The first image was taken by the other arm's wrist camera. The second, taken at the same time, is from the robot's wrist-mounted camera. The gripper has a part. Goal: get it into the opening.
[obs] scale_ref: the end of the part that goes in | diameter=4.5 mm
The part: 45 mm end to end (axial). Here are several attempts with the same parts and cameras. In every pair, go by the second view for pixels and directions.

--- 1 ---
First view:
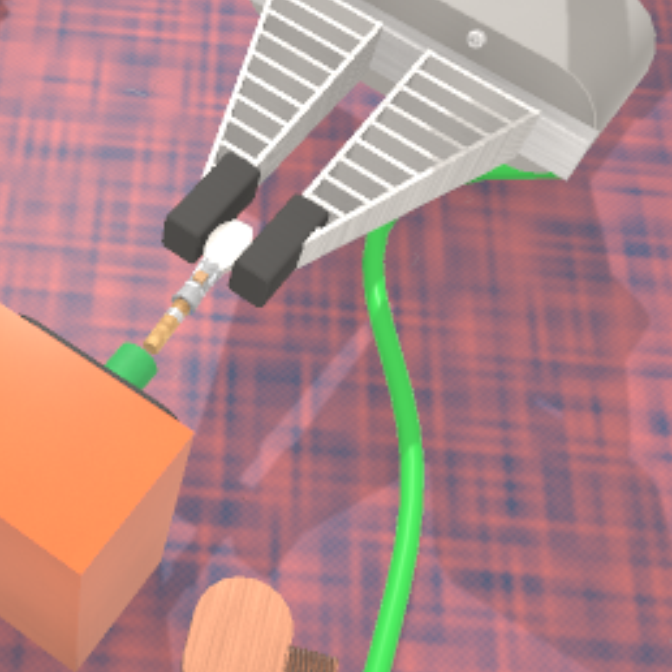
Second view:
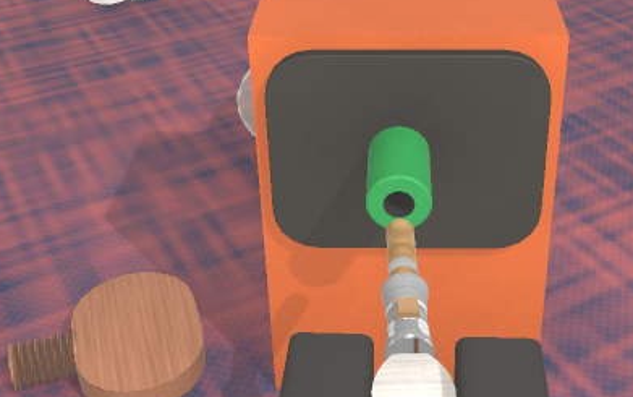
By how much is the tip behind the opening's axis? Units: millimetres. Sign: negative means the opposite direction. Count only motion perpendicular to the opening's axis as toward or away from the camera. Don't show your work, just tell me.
1.6
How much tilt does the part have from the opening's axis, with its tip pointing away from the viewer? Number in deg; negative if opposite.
0
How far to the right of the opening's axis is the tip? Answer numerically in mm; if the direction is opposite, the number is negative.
0.1
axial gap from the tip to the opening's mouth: 4.7 mm

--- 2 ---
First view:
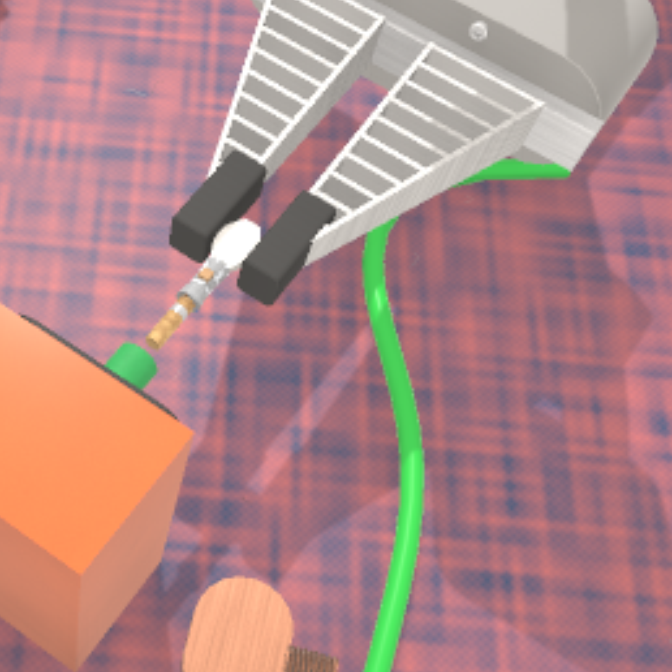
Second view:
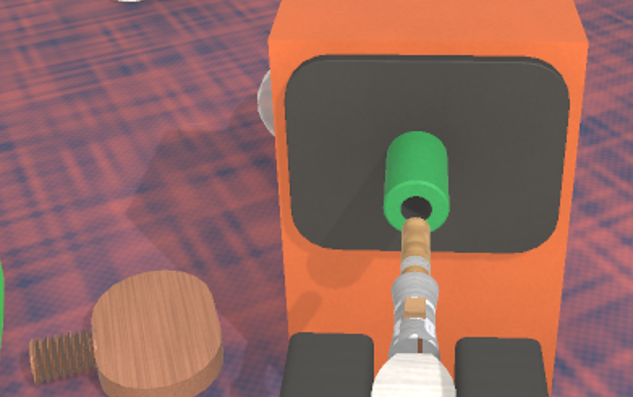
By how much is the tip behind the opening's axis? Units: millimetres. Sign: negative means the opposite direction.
0.0
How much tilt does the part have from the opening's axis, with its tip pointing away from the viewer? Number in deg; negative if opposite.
0
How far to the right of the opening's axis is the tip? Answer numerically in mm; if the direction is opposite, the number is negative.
0.0
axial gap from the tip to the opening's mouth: 5.2 mm

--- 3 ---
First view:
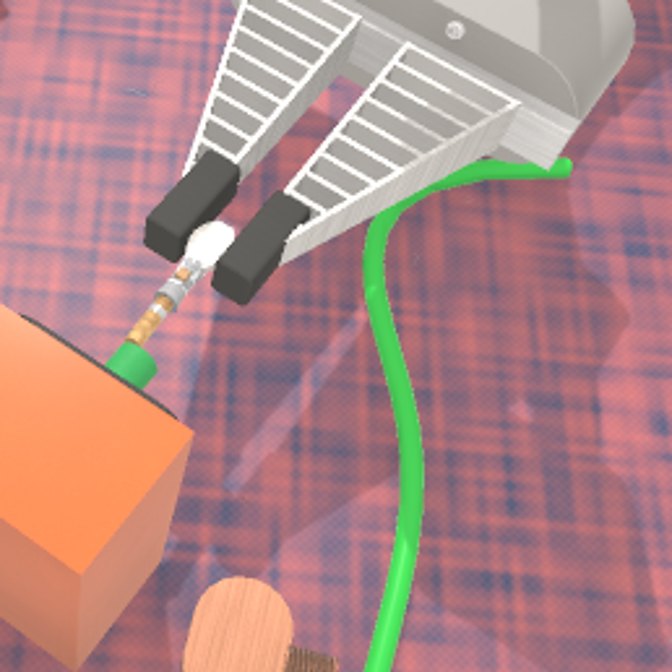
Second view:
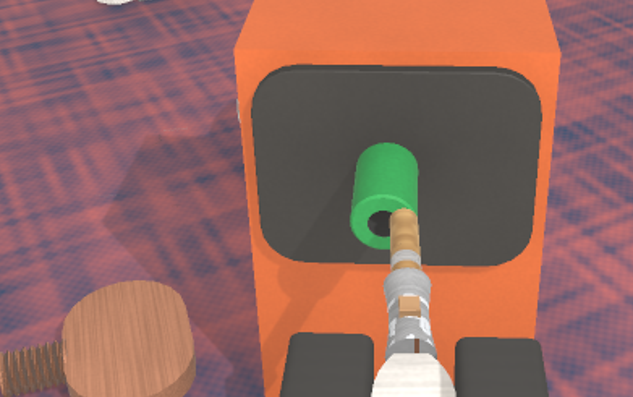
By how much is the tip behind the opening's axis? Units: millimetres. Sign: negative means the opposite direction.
-2.0
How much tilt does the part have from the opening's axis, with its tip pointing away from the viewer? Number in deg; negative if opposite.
-3
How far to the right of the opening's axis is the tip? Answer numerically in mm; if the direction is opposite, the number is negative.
3.1
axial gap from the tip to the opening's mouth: 1.2 mm

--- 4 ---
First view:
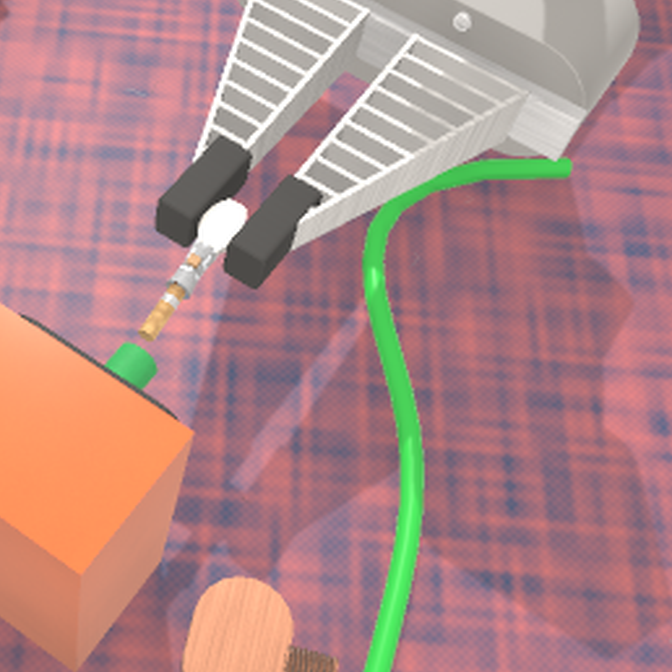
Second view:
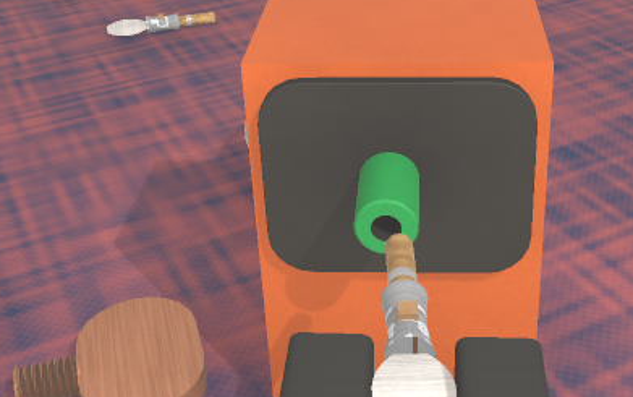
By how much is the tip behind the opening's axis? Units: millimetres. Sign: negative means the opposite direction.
-0.8
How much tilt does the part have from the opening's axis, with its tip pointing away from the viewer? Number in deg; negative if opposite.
4
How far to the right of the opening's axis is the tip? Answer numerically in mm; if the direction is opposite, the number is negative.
2.2
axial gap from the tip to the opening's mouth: 5.6 mm
